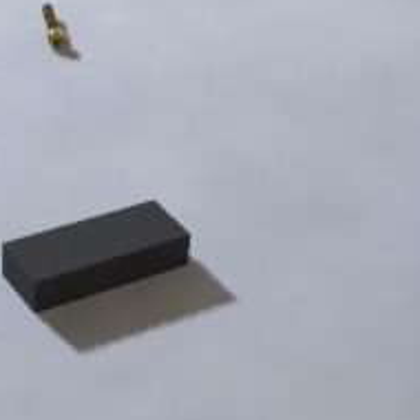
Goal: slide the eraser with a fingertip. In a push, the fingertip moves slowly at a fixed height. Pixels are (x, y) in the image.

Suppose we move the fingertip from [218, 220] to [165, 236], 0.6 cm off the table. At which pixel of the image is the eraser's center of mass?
[96, 254]

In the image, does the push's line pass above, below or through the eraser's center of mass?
Through it

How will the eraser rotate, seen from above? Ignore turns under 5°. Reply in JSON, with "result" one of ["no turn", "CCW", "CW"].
{"result": "no turn"}
